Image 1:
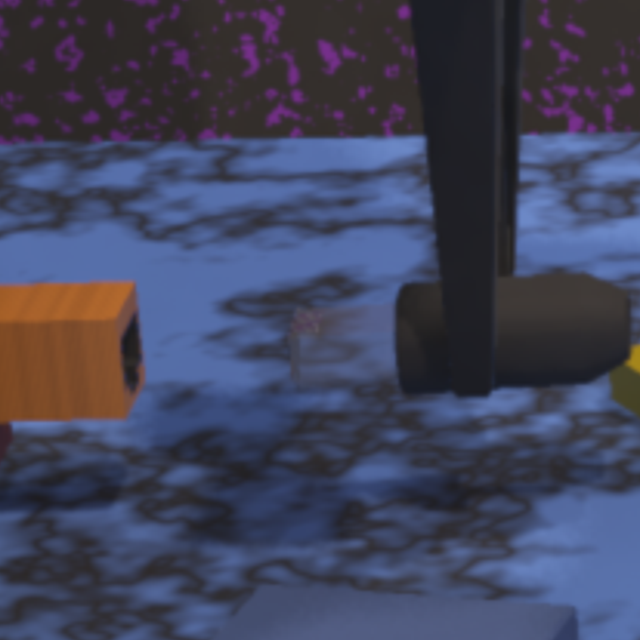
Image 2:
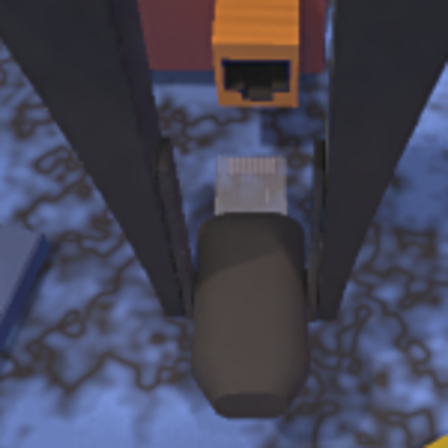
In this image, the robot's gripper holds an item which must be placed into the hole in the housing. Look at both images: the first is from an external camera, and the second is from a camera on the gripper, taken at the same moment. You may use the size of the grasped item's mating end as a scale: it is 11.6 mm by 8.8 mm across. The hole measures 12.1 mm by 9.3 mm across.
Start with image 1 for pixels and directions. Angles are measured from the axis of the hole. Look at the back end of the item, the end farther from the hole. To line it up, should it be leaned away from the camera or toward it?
Toward it
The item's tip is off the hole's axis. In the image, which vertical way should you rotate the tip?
Up
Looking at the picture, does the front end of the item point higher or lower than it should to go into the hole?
lower
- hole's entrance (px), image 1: (130, 349)
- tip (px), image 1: (294, 345)
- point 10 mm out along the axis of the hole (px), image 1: (201, 347)
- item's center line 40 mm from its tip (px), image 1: (580, 328)
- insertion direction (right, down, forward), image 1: [-0.99, 0.02, 0.16]
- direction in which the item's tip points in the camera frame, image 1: [-0.99, 0.05, 0.13]
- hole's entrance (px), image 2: (256, 76)
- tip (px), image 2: (251, 169)
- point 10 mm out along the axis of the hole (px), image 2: (254, 114)
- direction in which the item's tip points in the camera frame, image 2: [-0.03, -0.86, 0.51]
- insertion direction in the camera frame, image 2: [0.01, -0.87, 0.50]
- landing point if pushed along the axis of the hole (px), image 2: (256, 76)
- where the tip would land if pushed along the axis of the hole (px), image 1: (131, 350)
